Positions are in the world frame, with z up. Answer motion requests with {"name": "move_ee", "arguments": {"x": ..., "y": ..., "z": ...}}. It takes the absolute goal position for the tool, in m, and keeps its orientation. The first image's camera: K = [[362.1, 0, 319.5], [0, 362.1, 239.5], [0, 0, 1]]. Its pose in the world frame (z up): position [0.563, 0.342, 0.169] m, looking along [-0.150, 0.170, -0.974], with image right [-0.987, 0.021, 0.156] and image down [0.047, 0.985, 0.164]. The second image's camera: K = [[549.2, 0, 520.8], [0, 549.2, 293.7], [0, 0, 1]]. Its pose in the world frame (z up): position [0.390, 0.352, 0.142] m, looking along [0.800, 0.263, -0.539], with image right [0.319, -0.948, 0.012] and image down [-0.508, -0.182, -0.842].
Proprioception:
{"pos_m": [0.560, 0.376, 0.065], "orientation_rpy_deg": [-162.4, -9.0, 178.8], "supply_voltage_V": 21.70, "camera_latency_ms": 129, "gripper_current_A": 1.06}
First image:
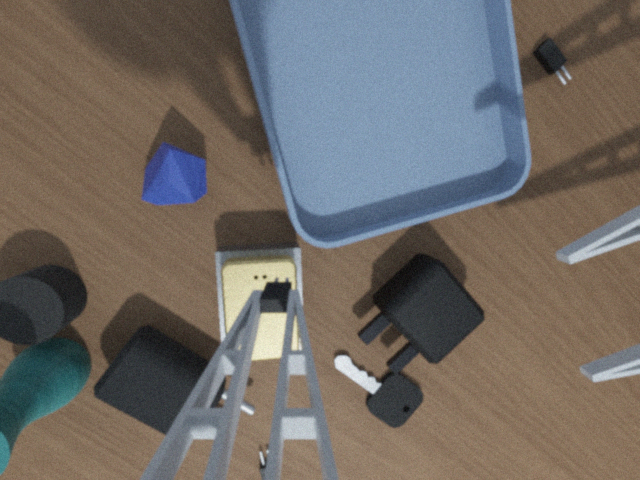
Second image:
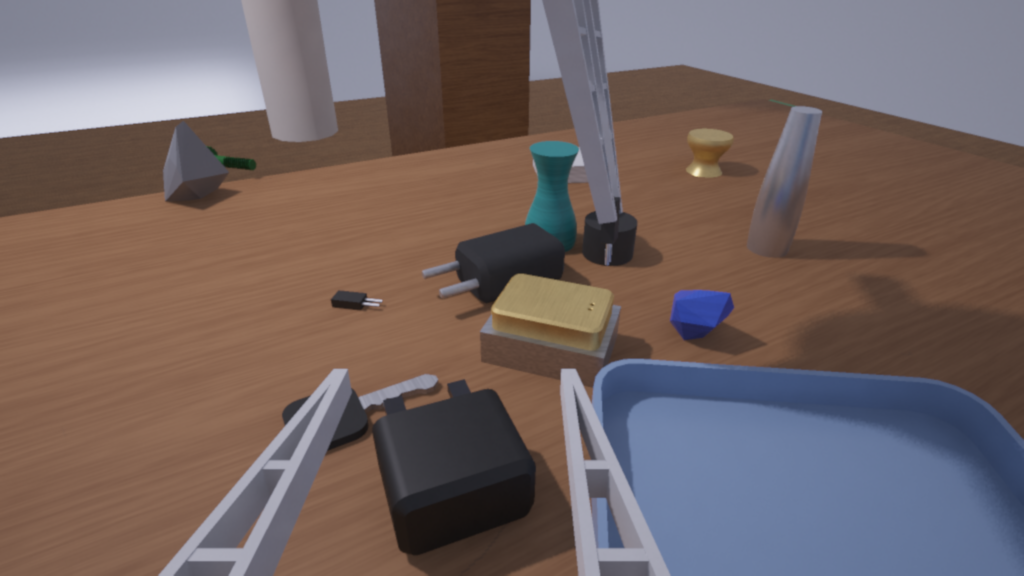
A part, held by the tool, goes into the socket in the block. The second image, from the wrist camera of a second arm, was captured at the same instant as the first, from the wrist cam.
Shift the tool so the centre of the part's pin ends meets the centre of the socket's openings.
{"name": "move_ee", "arguments": {"x": 0.568, "y": 0.382, "z": 0.041}}

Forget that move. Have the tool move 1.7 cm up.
{"name": "move_ee", "arguments": {"x": 0.560, "y": 0.376, "z": 0.082}}
